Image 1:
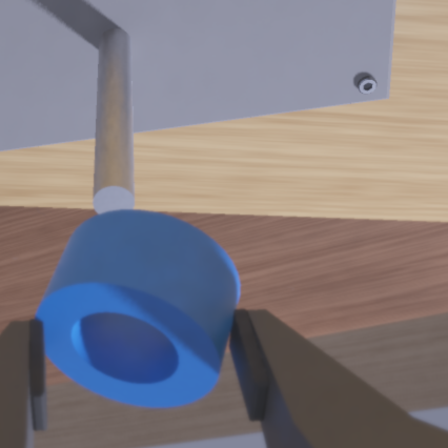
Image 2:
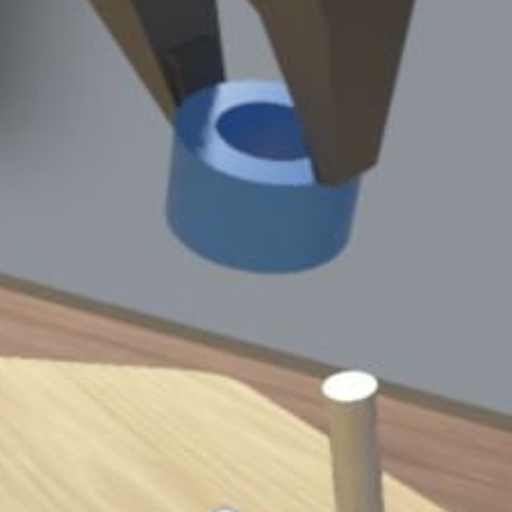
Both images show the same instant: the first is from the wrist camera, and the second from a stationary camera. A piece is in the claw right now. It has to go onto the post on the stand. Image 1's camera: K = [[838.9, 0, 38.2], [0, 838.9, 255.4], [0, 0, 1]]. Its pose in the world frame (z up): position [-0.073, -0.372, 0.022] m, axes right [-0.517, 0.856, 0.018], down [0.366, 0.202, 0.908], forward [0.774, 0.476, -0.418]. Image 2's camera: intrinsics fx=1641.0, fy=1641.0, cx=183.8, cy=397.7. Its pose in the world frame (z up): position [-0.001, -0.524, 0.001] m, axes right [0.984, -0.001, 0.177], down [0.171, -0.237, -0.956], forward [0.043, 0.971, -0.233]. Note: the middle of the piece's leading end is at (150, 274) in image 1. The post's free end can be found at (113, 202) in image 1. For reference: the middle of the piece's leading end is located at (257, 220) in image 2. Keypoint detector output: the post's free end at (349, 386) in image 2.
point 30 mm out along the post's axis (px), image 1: (112, 325)
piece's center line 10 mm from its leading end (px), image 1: (132, 325)
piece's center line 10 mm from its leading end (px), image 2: (267, 158)
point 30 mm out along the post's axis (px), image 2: (334, 197)
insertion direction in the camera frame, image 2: [0.12, 0.86, 0.50]
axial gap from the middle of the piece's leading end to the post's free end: 28.2 mm
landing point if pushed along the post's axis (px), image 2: (276, 396)
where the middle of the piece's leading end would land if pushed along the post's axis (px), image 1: (146, 160)

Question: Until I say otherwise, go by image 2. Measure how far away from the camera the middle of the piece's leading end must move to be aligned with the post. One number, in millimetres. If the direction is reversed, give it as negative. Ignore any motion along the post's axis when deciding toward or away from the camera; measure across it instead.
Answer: 0.9

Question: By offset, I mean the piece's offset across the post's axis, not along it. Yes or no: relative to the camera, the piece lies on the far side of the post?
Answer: No

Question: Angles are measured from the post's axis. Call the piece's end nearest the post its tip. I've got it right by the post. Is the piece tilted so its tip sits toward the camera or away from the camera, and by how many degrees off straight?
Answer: Tip away from the camera, 10°

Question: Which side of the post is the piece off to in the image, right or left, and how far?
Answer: Left, 10.7 mm

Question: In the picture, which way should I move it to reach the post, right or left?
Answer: right

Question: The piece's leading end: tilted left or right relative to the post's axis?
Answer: left

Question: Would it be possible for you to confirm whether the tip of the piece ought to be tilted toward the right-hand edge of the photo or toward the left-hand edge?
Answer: It ought to be tilted toward the right-hand edge.
